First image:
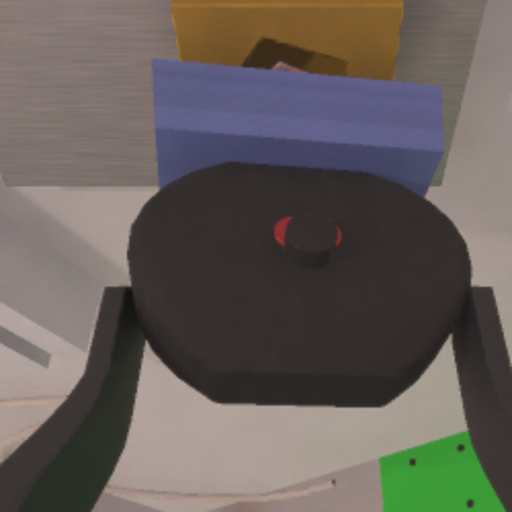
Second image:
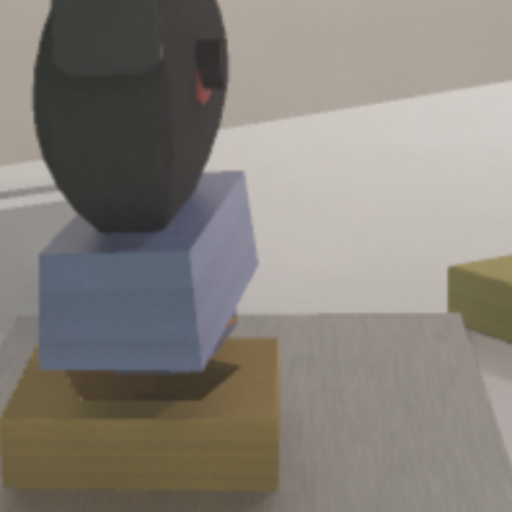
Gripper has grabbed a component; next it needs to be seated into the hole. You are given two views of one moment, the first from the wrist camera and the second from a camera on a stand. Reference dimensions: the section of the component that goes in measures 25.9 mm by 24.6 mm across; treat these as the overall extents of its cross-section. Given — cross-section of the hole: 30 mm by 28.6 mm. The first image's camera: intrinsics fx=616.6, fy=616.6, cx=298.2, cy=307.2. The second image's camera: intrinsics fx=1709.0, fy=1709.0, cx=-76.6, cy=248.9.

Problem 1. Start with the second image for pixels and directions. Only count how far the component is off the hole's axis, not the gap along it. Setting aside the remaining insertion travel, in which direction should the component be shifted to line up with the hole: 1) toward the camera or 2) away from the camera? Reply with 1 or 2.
2

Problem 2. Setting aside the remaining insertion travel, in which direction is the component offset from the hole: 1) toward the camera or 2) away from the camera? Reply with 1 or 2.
1

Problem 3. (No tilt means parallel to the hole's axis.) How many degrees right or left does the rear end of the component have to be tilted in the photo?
3° right.

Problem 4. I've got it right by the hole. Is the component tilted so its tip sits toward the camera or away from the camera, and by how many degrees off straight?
Tip away from the camera, 2°

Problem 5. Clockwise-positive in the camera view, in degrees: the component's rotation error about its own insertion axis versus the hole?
8°

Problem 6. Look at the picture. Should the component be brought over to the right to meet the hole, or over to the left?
left

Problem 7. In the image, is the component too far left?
No

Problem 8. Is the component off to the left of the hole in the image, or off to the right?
It's off to the right.
